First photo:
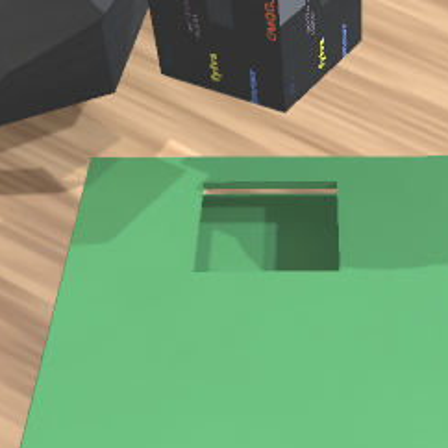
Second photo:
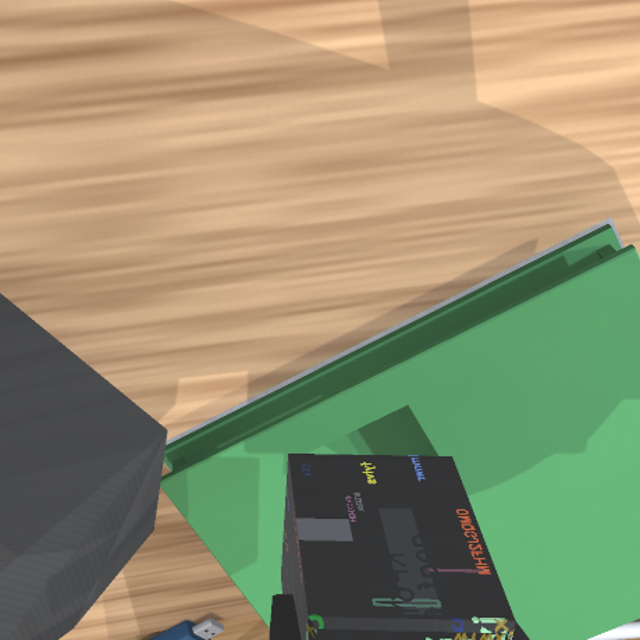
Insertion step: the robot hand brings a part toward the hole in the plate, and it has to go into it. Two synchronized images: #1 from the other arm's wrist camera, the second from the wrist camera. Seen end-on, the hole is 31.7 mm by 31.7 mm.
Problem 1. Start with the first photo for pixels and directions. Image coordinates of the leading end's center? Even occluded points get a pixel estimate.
[263, 62]
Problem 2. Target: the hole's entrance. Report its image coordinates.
[268, 224]
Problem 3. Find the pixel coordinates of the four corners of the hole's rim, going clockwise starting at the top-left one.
[202, 181], [336, 181], [339, 271], [192, 271]
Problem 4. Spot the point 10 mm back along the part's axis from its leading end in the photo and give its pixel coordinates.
[259, 16]
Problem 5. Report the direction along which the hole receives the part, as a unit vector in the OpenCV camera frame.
[0.00, 0.62, 0.79]
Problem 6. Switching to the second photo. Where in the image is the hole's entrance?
[375, 483]
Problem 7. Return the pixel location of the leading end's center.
[362, 514]
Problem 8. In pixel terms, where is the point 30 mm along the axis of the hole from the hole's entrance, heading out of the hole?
[405, 579]
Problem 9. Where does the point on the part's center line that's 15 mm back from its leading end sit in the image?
[374, 571]
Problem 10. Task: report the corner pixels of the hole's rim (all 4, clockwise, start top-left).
[283, 464], [408, 404], [466, 501], [346, 555]
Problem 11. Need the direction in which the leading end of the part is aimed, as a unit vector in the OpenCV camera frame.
[0.03, -0.42, 0.91]
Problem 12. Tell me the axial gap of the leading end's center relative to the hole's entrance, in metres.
0.0286
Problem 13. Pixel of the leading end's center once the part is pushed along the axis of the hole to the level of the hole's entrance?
[339, 428]
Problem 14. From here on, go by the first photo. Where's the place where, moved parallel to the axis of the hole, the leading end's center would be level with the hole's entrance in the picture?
[268, 175]
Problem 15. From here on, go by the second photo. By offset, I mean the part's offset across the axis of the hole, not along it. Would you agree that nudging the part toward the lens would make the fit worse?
Yes
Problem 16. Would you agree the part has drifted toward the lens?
Yes
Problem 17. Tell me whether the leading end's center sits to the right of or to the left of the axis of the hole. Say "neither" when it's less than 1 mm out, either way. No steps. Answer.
Left
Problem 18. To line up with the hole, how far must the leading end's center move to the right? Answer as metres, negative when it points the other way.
0.0046
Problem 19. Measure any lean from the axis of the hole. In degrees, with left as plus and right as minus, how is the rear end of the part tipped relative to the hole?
+2°
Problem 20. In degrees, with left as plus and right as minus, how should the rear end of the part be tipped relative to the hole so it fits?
-2°
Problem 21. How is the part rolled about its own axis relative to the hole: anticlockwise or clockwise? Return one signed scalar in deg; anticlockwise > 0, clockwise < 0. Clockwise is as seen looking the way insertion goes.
-31
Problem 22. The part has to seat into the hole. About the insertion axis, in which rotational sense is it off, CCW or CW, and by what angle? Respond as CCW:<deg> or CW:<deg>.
CW:31
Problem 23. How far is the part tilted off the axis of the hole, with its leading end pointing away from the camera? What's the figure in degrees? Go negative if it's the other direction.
-1
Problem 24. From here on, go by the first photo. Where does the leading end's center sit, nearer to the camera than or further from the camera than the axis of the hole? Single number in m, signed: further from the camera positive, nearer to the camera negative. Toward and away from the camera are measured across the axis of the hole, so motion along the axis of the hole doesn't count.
0.0183
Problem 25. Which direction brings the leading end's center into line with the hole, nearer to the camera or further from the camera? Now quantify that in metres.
0.0183 m nearer
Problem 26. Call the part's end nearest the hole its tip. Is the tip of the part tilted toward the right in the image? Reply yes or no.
yes
